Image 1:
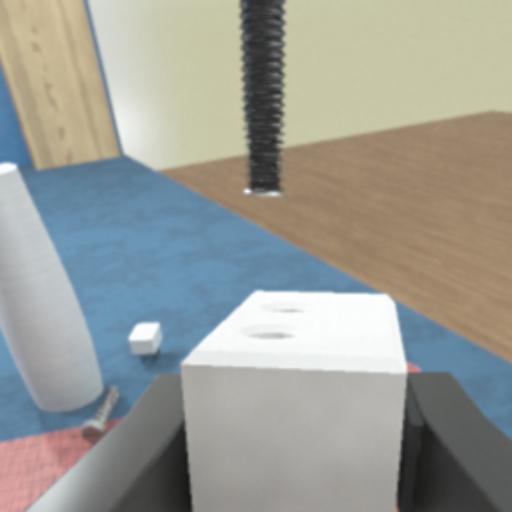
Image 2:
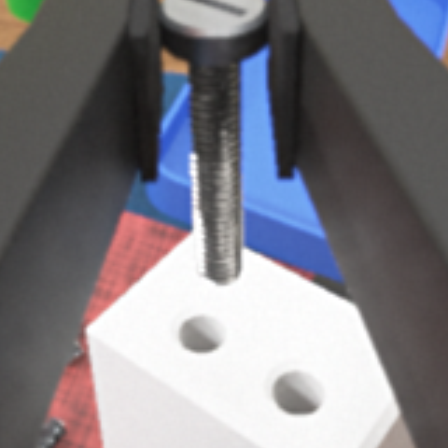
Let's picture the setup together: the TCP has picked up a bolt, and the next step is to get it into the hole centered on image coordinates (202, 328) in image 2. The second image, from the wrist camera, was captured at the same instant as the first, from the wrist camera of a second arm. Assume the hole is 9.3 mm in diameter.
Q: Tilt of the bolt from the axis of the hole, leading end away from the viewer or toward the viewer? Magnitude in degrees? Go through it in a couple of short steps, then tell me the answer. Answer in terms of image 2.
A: If it were straight, the bolt would be seen about 44° from end-on
It's seen about 45° from end-on
Its rear end leans 45 - 44 = 1° away from the viewer, so its leading end points toward the viewer
=> Toward, 1°

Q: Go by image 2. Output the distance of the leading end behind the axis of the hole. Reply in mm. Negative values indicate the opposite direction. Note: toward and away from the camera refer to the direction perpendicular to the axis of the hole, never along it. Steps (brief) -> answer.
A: Image 2: leading end at [219, 270], hole at [202, 328]
Image 1: leading end at [264, 194], hole at [288, 307]
Let g be the gap along the axis, d the offset away from image 2's camera, and s the offset to the right in image 2
s ≈ 3.4 mm
In image 2 it looks 9.0 mm out along the axis: 0.65 g + 0.76 d - 0.01 s = 9.0
In image 1 it looks 20.3 mm out along the axis: 0.98 g + 0.1 d - 0.17 s = 20.3
Solving: g = 22.0 mm, d = -6.9 mm
=> -6.9

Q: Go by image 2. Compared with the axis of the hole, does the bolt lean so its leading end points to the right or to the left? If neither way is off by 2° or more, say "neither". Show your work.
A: Leading end at [219, 270]
30 mm back along its center line: [216, 122]
If it were straight, that would be at [215, 123]
The difference has a component of 0.6 px to the right
At about 6.83 px/mm, that's 0.6 / 6.83 = 0.1 mm
Its rear end leans asin(0.1 / 30) = 0° that way
=> neither

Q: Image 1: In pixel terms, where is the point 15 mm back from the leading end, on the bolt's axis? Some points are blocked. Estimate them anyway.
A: [263, 101]

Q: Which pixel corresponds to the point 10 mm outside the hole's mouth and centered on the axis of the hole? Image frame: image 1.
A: [288, 258]

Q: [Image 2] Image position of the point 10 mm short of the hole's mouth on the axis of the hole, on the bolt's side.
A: [200, 290]

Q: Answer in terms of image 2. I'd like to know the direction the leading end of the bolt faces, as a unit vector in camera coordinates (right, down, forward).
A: [0.03, 0.85, 0.52]

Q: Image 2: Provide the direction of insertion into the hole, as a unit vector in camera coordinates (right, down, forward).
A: [0.03, 0.85, 0.53]

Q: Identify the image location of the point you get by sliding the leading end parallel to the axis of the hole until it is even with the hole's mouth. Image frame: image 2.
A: [221, 359]

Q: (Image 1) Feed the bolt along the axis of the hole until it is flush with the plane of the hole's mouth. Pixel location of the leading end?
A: [267, 313]

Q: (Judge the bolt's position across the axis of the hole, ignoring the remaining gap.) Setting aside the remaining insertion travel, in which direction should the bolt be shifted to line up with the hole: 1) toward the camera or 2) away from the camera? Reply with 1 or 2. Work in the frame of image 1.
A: 2
